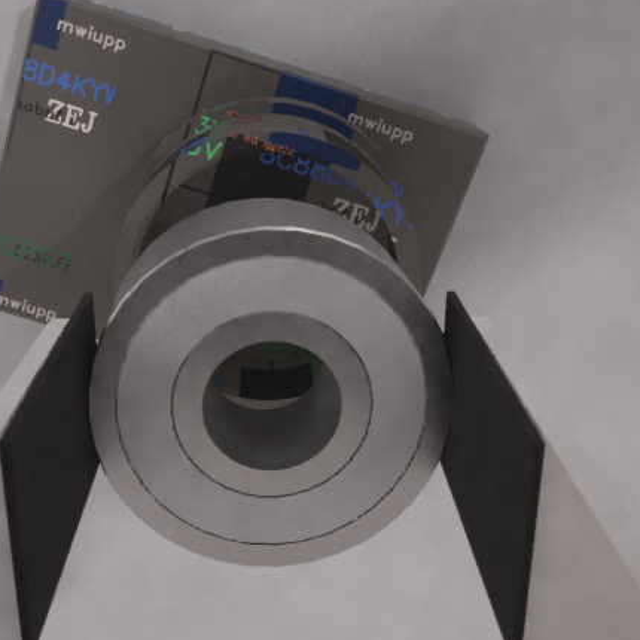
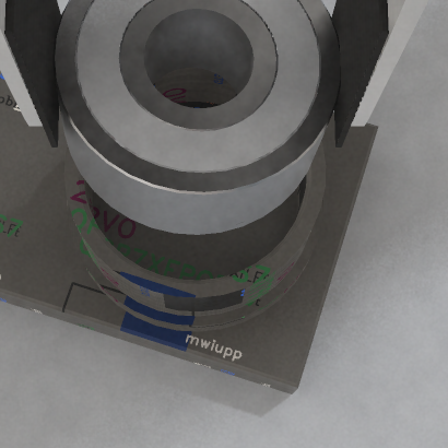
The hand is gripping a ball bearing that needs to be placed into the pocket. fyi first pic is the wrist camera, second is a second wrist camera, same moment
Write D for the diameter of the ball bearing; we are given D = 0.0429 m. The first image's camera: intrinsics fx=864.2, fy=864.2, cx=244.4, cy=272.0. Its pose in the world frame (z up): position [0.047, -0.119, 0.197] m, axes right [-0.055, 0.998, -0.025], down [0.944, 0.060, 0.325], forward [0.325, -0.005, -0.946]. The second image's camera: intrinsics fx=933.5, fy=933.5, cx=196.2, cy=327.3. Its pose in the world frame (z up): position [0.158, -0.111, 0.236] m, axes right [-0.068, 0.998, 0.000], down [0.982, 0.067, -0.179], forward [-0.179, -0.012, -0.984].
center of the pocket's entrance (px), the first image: (266, 284)
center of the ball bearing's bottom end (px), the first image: (264, 353)
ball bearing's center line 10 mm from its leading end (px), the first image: (268, 382)
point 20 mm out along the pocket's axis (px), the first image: (266, 331)
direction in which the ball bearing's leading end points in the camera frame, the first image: [-0.03, -0.27, 0.96]
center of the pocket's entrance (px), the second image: (195, 169)
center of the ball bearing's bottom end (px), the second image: (192, 112)
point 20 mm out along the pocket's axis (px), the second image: (194, 129)
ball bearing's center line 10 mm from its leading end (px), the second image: (196, 82)
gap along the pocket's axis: 27.6 mm
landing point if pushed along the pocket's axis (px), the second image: (193, 169)
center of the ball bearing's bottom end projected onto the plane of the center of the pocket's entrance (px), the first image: (264, 284)

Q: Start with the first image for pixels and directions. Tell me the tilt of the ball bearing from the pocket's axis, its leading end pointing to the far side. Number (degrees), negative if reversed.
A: 3

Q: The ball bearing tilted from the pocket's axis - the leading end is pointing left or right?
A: left

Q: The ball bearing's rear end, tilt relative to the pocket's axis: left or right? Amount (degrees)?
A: 3 degrees right
